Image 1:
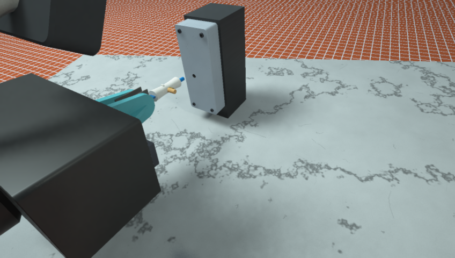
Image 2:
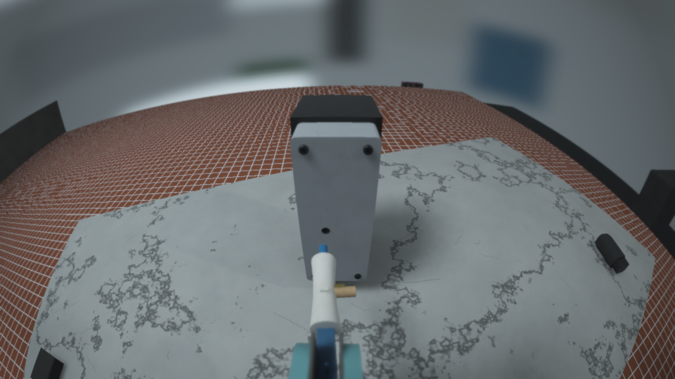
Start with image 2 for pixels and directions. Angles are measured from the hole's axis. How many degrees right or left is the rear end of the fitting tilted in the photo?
3° right.
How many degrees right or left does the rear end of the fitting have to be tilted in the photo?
3° left.
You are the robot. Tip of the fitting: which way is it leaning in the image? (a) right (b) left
b
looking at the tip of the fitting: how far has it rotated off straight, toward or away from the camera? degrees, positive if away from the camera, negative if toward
+7°
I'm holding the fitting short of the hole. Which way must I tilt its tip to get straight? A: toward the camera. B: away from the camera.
A
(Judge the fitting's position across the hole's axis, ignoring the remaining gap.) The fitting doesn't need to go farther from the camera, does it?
Yes, it does.
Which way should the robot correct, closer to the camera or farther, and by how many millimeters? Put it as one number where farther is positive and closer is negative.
+5.0 mm
